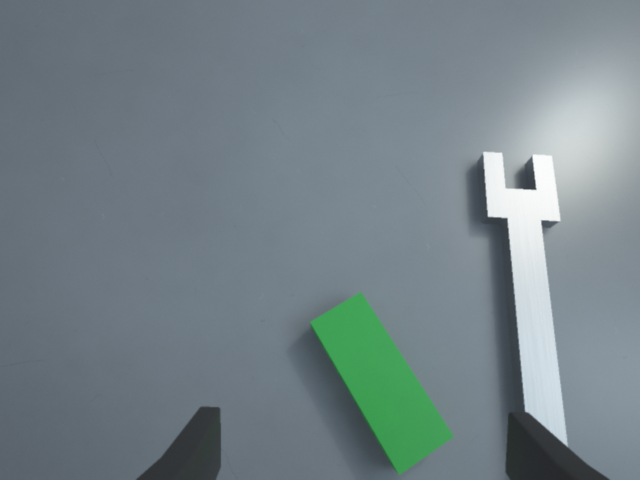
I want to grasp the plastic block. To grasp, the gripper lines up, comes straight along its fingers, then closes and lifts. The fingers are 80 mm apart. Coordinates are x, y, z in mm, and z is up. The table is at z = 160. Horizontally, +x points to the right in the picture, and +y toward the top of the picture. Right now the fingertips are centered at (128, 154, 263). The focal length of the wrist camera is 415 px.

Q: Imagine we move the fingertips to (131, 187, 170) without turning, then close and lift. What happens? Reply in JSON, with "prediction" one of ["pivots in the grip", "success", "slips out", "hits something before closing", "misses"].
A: {"prediction": "success"}
